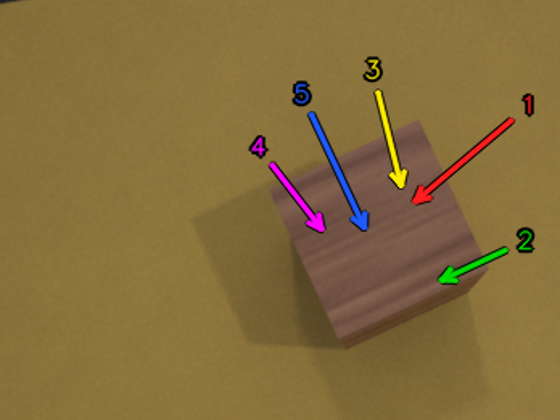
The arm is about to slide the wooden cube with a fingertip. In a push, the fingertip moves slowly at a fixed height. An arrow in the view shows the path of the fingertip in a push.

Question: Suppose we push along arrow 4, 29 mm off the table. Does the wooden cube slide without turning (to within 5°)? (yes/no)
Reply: no
